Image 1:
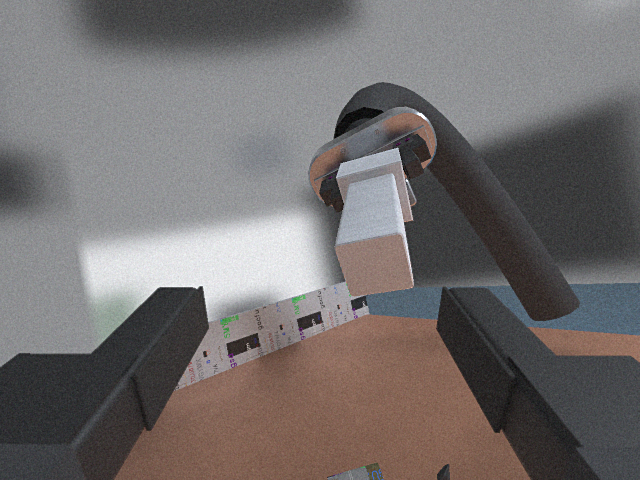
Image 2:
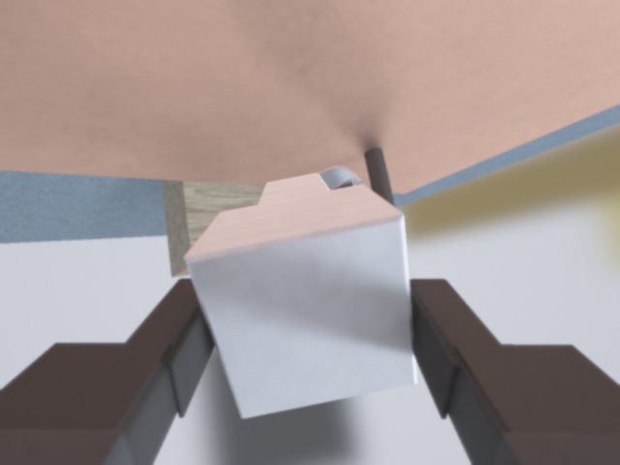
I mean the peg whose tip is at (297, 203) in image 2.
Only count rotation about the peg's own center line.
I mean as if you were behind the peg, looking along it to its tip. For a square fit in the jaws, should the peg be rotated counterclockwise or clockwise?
clockwise
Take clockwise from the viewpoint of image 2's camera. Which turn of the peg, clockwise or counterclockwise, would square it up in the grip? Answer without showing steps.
clockwise
